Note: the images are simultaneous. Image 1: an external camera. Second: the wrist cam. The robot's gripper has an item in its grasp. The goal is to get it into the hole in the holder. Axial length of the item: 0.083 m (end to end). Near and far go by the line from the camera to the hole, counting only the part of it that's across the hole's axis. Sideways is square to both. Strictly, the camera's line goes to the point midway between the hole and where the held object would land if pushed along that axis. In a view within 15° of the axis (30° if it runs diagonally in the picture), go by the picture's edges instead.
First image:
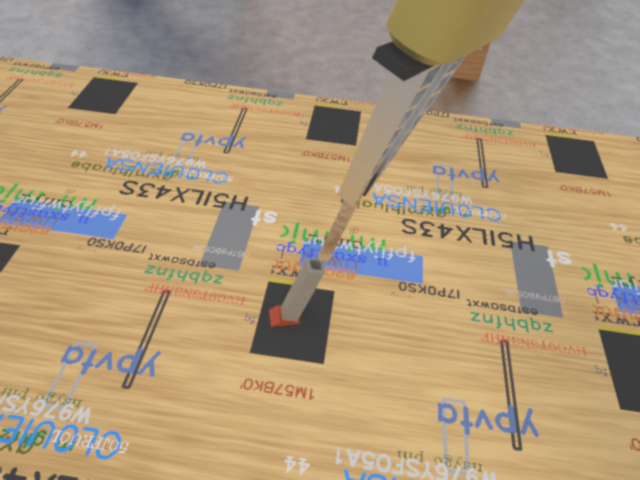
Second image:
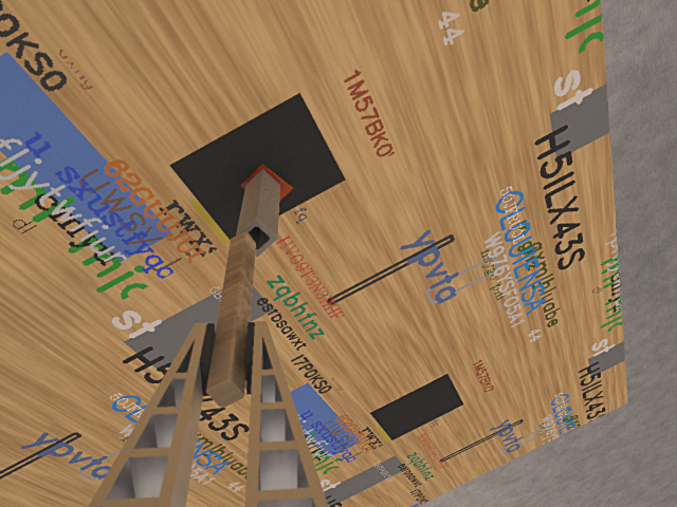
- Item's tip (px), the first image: (323, 257)
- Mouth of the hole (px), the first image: (316, 264)
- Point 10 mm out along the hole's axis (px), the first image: (321, 255)
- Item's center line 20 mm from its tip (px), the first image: (333, 237)
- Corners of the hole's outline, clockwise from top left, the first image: (309, 260), (320, 261), (322, 269), (311, 268)
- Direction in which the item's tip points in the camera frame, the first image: [-0.32, 0.69, 0.65]
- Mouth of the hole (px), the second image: (256, 238)
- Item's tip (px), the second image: (243, 242)
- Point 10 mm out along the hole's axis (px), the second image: (255, 249)
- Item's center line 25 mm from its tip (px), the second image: (239, 276)
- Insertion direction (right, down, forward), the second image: [-0.07, -0.46, 0.89]
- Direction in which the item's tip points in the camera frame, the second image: [-0.09, -0.49, 0.87]
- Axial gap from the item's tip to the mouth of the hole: 5.6 mm
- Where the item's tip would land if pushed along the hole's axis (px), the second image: (244, 236)
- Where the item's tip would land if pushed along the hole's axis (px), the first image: (320, 262)

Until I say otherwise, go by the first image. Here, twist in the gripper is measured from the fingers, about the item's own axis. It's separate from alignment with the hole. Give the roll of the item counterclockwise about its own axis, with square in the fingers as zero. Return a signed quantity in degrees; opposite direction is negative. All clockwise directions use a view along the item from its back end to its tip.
+30

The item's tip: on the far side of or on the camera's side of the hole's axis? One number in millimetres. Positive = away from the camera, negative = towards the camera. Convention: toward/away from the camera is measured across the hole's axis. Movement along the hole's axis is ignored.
+4.3

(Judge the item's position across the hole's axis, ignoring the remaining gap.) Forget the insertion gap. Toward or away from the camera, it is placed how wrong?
Too far away from the camera

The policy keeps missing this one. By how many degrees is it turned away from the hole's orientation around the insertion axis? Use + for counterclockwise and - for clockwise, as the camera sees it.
-15°

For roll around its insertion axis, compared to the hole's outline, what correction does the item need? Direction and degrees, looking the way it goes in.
Counterclockwise 15°

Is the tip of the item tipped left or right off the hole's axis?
Right

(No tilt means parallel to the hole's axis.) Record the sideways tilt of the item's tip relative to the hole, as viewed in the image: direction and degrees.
Right, 2°

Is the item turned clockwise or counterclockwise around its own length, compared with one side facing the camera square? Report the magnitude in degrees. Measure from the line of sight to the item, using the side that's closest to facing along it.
Can't tell exactly from this view: probably between 10° counterclockwise and 42° counterclockwise. I'd look again from closer, or from another side.
